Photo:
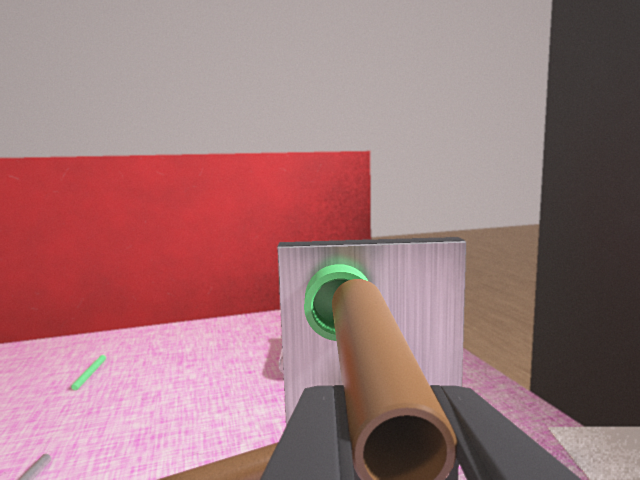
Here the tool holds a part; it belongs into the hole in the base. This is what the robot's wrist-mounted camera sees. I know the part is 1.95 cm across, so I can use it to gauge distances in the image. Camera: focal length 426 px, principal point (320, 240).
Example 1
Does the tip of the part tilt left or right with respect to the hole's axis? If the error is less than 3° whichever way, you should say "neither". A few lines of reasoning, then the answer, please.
Tip at (357, 303)
50 mm back along its center line: (376, 363)
If it were straight, that would be at (374, 363)
The difference has a component of 1.4 px right
At about 3.78 px/mm, that's 1.4 / 3.78 = 0.4 mm
Its tail end leans asin(0.4 / 50) = 0° that way
Answer: neither
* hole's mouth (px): (340, 307)
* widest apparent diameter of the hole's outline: 55 px
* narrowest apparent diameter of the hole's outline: 53 px
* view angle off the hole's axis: 19°
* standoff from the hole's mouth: 1.7 mm
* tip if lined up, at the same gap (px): (340, 308)
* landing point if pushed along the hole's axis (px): (357, 302)
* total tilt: 1°
